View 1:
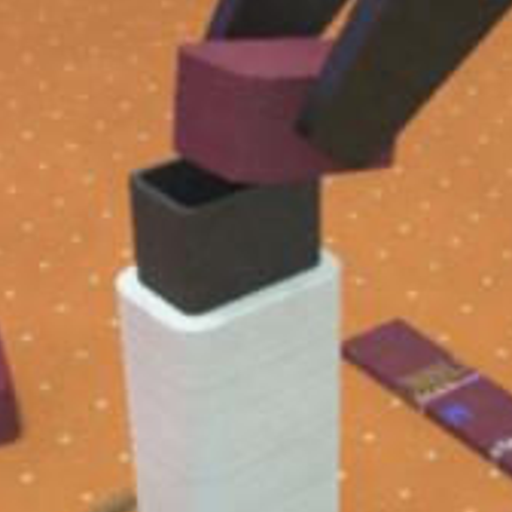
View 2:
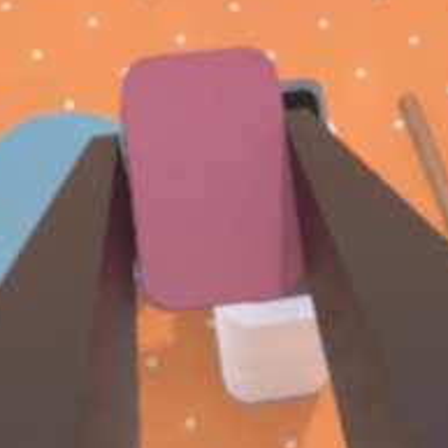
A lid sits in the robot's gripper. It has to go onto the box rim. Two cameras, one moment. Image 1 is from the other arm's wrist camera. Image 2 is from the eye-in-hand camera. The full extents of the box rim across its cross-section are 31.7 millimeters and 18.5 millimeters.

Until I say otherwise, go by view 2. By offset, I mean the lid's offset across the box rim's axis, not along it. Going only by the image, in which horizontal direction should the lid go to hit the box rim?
Rightward
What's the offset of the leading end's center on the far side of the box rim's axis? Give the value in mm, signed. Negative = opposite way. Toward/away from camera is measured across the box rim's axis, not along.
-5.0
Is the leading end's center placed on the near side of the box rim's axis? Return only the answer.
yes
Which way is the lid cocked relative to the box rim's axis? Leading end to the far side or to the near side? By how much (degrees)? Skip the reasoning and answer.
far side, 11 degrees
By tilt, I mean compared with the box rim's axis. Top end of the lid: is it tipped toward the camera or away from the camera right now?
toward
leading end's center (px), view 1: (285, 157)
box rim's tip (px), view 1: (225, 169)
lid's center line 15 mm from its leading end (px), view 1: (293, 68)
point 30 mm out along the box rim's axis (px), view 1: (218, 3)
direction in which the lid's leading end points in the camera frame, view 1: [-0.14, 0.87, 0.47]
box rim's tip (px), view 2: (280, 173)
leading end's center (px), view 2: (202, 190)
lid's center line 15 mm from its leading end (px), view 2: (210, 176)
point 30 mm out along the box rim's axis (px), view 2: (286, 101)
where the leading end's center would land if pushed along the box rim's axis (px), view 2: (203, 203)
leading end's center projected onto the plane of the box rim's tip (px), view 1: (285, 192)
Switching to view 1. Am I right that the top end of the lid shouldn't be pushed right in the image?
Yes
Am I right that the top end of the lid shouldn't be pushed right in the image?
Yes
